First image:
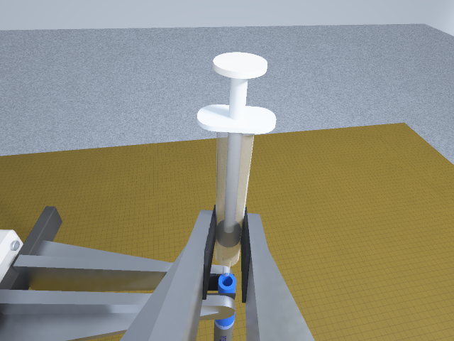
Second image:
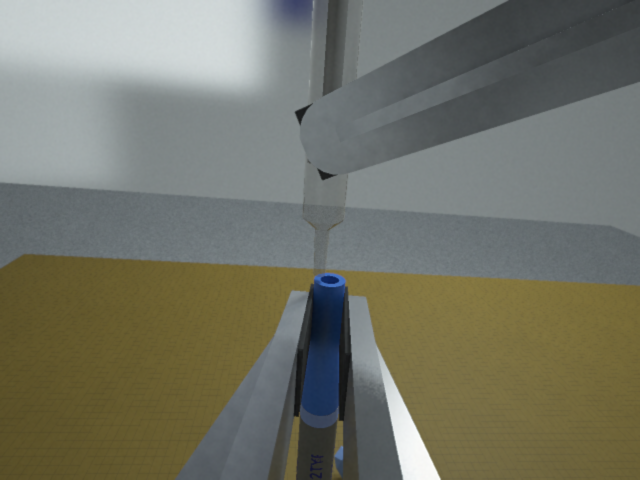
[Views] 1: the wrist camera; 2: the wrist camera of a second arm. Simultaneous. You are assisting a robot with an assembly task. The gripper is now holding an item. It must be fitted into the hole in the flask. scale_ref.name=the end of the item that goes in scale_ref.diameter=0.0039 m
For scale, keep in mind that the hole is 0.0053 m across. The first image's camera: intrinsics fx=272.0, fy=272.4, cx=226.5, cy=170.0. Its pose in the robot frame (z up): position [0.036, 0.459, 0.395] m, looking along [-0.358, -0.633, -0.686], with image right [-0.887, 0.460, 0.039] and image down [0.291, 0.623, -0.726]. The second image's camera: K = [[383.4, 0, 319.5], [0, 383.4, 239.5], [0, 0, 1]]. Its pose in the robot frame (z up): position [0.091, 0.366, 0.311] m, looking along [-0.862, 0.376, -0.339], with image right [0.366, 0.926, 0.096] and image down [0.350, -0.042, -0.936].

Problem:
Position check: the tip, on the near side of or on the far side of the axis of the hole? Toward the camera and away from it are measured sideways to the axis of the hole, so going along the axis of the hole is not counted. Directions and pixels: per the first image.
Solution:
Far side

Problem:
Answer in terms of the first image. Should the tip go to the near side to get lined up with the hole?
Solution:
Yes

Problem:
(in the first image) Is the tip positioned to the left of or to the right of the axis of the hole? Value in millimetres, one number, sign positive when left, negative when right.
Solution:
0.9
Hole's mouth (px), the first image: (227, 281)
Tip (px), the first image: (225, 273)
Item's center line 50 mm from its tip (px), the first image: (230, 206)
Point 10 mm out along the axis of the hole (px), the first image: (228, 270)
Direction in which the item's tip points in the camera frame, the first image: [-0.04, 0.75, 0.66]
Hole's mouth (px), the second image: (329, 279)
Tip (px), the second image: (319, 274)
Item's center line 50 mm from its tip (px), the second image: (332, 79)
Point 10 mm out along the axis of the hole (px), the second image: (332, 246)
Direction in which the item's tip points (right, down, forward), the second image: [-0.06, 0.94, 0.34]
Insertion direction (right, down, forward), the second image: [-0.06, 0.94, 0.34]
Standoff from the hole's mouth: 1.6 mm
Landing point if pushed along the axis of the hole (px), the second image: (318, 279)
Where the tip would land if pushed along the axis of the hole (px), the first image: (225, 275)
